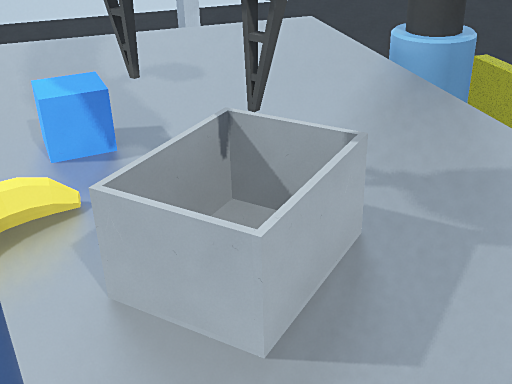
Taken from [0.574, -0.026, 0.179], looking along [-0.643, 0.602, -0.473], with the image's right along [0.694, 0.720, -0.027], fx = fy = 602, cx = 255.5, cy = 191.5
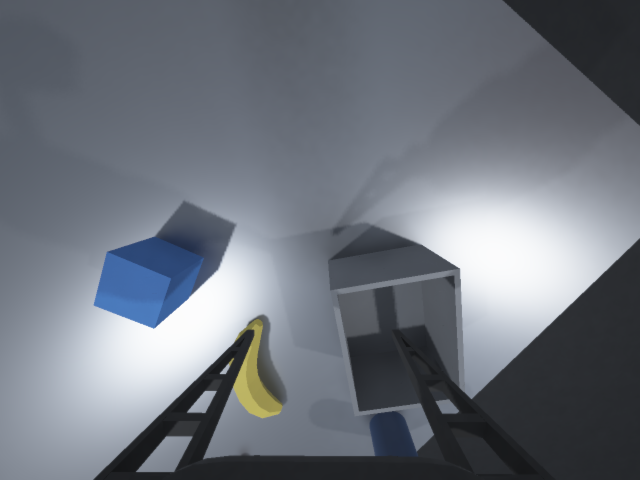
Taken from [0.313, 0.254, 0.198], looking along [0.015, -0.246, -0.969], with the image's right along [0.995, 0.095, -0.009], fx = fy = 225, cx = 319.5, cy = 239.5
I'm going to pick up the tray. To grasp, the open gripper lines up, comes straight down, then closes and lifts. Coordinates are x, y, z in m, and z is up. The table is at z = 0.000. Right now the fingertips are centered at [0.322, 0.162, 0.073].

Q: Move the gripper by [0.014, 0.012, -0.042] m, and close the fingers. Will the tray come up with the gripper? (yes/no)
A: yes

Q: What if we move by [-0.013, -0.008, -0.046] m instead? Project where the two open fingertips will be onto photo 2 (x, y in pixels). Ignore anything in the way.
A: [254, 304] and [358, 304]

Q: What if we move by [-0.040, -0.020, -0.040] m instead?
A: [219, 317] and [324, 317]

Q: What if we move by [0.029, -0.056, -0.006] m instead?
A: [294, 397] and [414, 397]

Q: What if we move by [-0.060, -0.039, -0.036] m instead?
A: [194, 338] and [298, 338]

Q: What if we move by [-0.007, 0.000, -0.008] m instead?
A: [247, 323] and [376, 323]

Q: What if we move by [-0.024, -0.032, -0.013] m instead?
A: [225, 356] and [346, 356]

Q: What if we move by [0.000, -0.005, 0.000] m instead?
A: [254, 339] and [390, 339]

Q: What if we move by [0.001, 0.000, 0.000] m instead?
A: [256, 332] and [393, 332]
